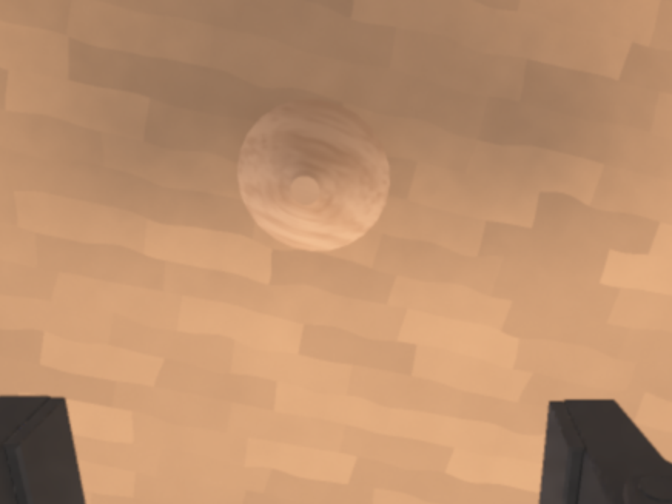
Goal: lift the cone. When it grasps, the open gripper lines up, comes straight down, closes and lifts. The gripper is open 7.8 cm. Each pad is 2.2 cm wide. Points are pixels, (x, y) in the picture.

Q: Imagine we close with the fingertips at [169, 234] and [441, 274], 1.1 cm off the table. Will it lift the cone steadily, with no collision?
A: No
